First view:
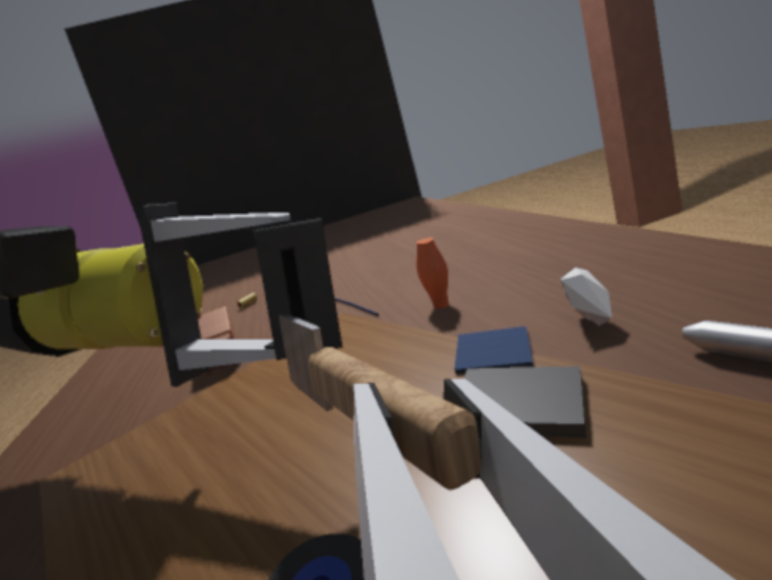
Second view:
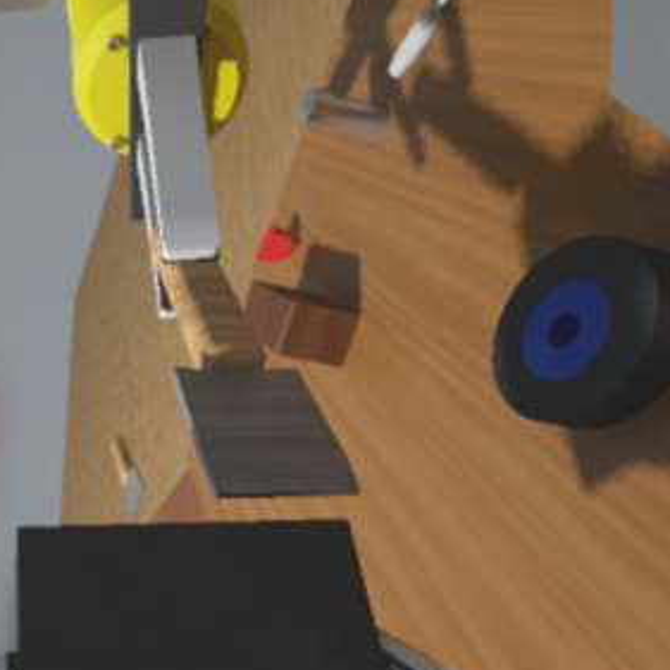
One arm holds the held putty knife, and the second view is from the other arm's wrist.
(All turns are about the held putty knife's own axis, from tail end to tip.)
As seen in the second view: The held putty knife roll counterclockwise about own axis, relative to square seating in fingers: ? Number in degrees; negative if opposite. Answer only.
-10
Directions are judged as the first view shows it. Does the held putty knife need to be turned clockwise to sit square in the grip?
yes
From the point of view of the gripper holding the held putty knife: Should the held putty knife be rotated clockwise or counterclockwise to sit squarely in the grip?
clockwise
